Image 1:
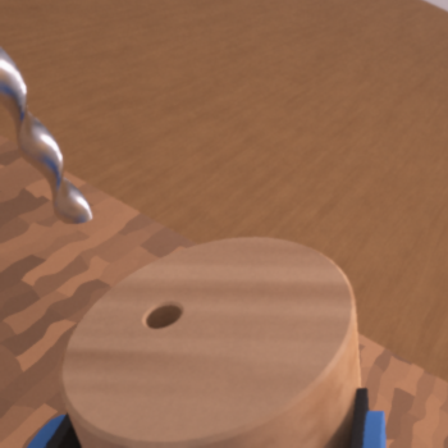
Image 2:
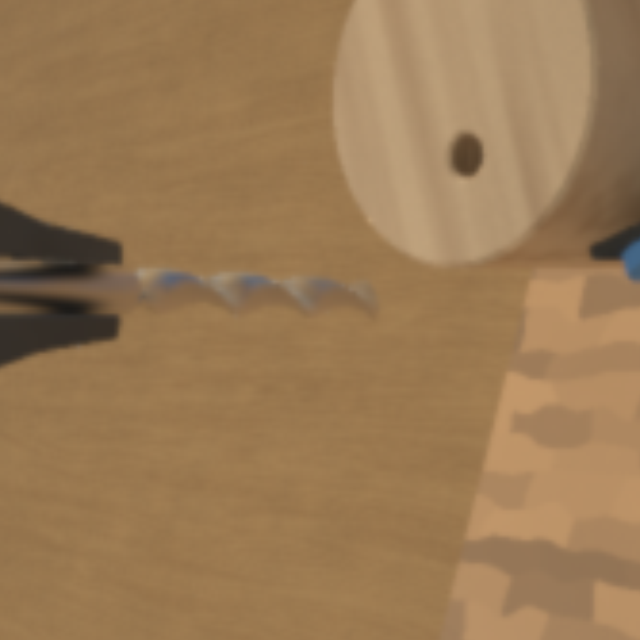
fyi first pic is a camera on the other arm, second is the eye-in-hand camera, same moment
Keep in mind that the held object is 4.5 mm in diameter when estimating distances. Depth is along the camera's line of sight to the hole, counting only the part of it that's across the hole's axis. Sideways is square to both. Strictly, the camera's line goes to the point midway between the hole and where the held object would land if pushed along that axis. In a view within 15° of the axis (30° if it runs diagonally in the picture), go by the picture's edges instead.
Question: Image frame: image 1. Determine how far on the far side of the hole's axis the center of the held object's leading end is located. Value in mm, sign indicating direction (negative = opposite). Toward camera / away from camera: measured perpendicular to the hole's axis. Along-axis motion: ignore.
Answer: 14.4

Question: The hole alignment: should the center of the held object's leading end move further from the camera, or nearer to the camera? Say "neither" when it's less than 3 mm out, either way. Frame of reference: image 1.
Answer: nearer

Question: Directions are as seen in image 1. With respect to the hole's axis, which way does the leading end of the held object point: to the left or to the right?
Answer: right

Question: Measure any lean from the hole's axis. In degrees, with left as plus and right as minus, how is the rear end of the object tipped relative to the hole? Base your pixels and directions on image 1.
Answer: +7°

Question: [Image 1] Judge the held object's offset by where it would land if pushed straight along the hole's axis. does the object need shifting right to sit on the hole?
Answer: yes

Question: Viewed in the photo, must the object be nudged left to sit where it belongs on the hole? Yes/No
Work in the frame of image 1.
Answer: No

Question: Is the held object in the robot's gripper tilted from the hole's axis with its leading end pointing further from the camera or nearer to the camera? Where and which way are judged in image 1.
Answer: further

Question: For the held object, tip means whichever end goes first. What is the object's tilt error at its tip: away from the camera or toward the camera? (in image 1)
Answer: The tip is off by 8° away from the camera.
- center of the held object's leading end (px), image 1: (77, 219)
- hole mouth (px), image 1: (163, 314)
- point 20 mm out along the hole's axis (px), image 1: (131, 198)
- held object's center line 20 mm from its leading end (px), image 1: (16, 108)
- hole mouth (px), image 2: (464, 155)
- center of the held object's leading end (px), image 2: (369, 299)
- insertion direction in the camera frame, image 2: [0.83, 0.00, 0.55]
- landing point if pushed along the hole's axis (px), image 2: (445, 298)
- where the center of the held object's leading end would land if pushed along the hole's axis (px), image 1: (97, 279)
